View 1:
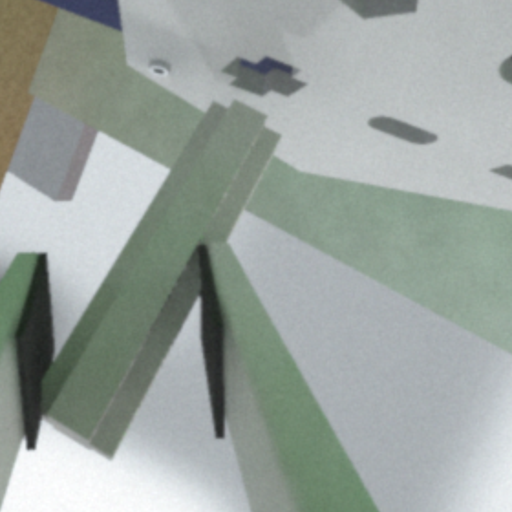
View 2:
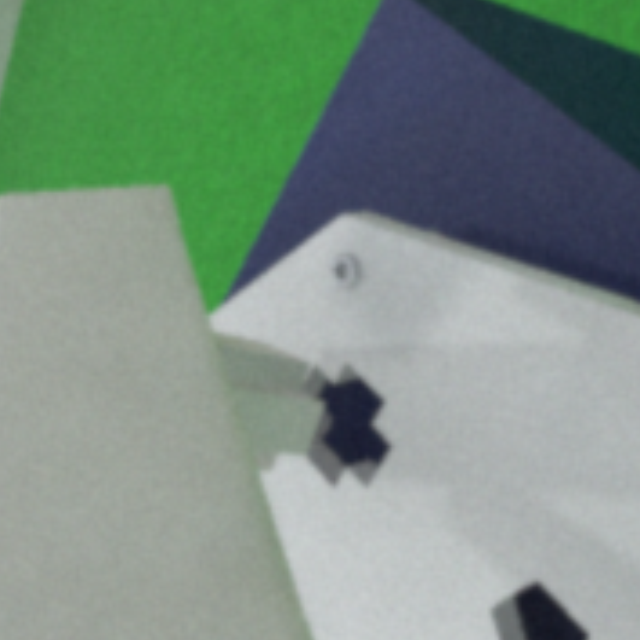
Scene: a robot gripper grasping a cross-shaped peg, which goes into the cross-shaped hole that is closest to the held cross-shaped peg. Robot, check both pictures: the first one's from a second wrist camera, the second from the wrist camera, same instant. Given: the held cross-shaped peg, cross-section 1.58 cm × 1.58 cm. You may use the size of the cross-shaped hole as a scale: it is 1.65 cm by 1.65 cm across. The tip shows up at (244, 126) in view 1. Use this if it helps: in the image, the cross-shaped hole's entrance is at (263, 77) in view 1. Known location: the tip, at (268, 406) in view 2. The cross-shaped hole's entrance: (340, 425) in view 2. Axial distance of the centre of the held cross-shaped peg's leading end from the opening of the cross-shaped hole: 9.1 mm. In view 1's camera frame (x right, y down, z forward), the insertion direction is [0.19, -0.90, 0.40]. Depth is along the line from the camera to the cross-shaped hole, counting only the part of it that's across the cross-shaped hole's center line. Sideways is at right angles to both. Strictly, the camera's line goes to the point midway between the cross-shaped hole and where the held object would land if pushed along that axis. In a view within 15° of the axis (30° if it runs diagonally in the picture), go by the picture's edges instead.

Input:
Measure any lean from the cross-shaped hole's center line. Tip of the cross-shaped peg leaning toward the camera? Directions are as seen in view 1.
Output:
No

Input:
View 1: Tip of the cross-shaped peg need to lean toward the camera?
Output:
Yes

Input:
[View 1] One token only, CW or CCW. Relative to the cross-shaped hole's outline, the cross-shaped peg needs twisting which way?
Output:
CW

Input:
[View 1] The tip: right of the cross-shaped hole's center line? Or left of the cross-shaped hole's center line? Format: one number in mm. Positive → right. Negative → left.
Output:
-2.3

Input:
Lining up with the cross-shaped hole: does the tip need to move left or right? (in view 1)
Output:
right

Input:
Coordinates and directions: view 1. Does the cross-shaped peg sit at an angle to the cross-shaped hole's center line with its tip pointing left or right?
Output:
right

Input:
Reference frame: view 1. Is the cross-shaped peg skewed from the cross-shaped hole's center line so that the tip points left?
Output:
no

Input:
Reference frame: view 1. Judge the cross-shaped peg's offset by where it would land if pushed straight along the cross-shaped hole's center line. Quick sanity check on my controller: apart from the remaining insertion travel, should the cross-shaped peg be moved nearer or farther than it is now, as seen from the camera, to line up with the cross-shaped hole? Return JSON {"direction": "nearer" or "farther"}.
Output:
{"direction": "nearer"}
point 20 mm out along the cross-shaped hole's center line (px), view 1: (249, 167)
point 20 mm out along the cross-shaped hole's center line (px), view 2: (245, 452)
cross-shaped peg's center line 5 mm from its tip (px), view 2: (251, 404)
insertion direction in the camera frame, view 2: [0.70, 0.03, 0.71]
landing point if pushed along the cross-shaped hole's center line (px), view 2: (310, 395)
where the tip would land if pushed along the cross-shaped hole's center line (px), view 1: (250, 88)

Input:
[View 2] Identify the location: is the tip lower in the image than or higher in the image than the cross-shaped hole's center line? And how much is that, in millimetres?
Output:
higher, 5.0 mm
